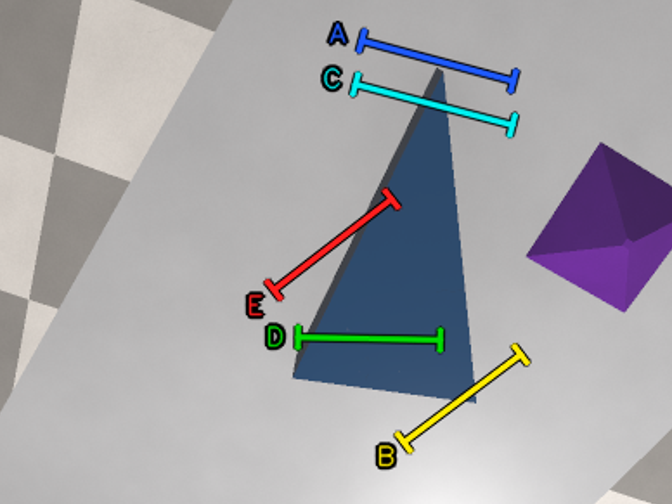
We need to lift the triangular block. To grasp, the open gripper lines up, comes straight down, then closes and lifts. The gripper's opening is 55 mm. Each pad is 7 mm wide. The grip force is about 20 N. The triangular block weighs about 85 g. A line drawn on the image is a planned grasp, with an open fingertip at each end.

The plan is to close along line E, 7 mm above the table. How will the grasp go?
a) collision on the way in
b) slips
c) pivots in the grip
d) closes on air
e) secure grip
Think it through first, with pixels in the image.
Open fingertips: [273, 290] and [391, 199]
Way in: a finger hits the triangular block at [408, 180].
Answer: a
